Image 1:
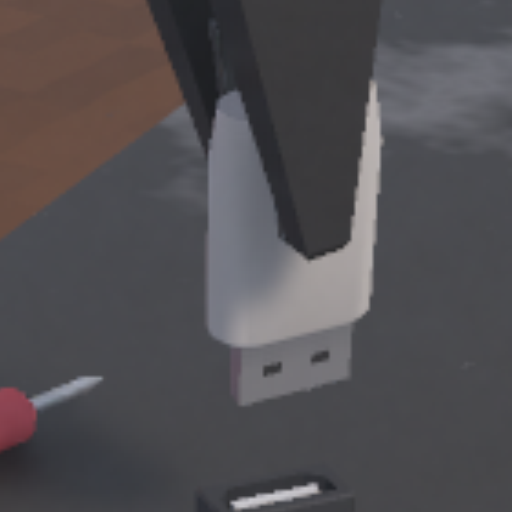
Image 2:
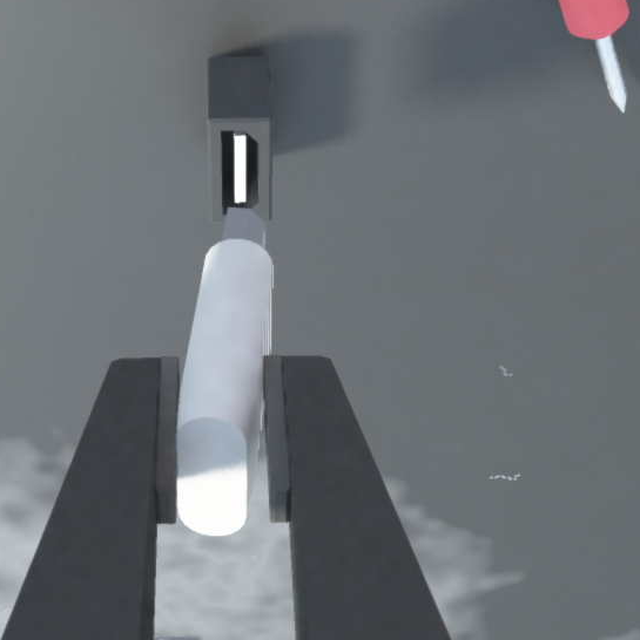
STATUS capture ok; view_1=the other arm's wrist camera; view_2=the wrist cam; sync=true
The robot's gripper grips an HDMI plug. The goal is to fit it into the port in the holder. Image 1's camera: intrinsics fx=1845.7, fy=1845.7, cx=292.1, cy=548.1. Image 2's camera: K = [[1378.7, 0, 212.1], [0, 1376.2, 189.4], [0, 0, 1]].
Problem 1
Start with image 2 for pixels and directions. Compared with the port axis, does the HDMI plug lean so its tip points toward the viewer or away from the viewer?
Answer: away

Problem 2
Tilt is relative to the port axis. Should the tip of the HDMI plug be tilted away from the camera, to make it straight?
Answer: No

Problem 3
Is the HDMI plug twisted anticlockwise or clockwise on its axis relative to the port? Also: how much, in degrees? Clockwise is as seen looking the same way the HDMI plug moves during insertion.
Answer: clockwise, 0.3 deg

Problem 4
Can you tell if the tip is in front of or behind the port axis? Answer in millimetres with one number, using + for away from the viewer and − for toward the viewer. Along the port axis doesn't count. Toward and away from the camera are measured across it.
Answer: 0.7

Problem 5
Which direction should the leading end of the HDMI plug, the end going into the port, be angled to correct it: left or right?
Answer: left

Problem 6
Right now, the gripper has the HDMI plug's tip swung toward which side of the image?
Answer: Right
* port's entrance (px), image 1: (276, 490)
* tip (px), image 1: (286, 382)
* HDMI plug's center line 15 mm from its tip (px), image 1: (290, 272)
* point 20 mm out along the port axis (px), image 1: (286, 339)
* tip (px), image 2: (246, 253)
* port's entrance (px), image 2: (240, 173)
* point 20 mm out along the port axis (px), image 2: (243, 283)
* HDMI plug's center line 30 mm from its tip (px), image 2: (218, 432)
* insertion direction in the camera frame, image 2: [-0.01, -0.66, 0.75]
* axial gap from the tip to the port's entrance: 14.1 mm
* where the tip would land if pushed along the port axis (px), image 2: (244, 177)
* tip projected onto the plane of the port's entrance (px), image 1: (279, 487)
